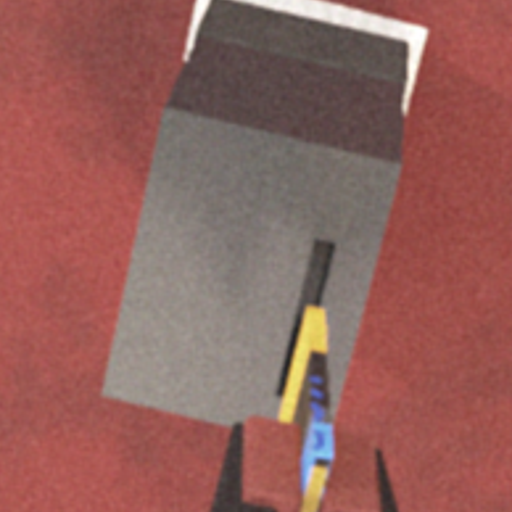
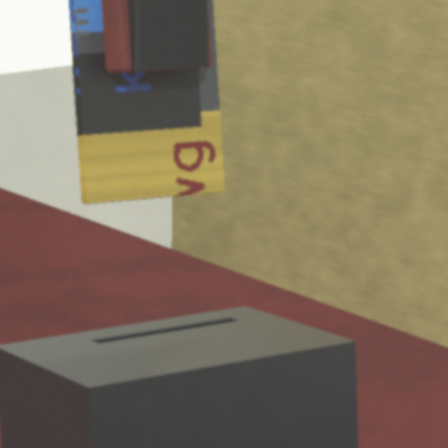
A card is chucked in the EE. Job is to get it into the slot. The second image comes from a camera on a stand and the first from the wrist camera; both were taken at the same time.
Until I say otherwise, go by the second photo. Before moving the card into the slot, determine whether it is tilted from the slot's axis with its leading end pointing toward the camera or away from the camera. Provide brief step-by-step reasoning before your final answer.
If it were straight, the card would be seen about 81° from end-on
It's seen about 87° from end-on
Its tail end leans 87 - 81 = 6° away from the camera, so its leading end points toward the camera
Answer: toward
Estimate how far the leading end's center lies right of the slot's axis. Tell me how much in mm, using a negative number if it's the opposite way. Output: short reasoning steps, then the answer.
Leading end at [154, 197], slot at [165, 330]
Gap along the axis ≈ 21.2 mm
Pushed straight in, it lands at [160, 331]
Its miss has a component of 5.3 px left
Scale that way ≈ 6.38 px/mm
Offset = 5.3 / 6.38 = 0.8 mm
Answer: -0.8
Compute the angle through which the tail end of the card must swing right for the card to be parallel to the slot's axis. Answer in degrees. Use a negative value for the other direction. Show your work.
Leading end at [154, 197]
10 mm back along its center line: [150, 133]
If it were straight, that would be at [151, 133]
The difference has a component of 1.2 px left
At about 6.49 px/mm, that's 1.2 / 6.49 = 0.2 mm
Its tail end leans asin(0.2 / 10) = 1° that way, so its leading end points right
Answer: 1
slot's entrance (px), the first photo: [305, 321]
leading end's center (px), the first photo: [294, 389]
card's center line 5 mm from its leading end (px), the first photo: [295, 411]
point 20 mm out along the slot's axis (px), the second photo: [160, 204]
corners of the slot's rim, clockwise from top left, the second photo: [91, 340], [229, 317], [238, 320], [99, 343]
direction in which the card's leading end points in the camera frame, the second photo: [0.06, 0.99, 0.09]
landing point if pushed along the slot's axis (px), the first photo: [306, 314]
